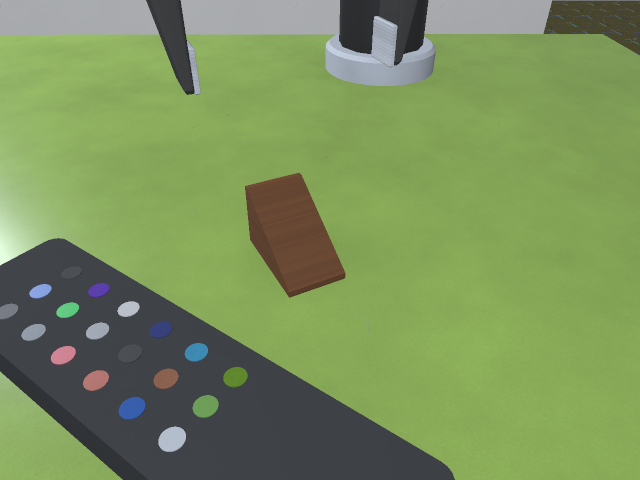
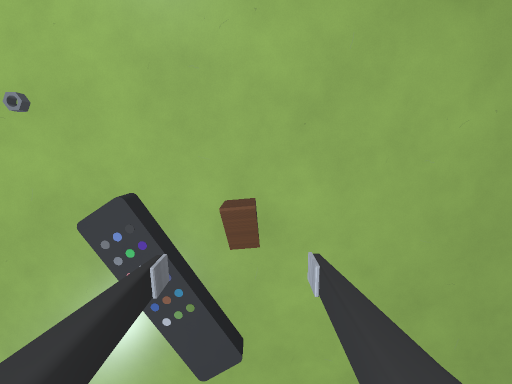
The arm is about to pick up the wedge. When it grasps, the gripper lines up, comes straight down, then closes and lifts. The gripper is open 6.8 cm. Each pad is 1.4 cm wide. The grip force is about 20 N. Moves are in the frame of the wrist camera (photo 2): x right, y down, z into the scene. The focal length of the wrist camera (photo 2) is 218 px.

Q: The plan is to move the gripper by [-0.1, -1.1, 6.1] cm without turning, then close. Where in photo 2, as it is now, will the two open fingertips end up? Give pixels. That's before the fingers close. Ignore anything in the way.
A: [199, 224] and [287, 223]

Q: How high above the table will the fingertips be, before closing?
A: 1.7 cm

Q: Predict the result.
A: It's held firmly, and lifts cleanly.
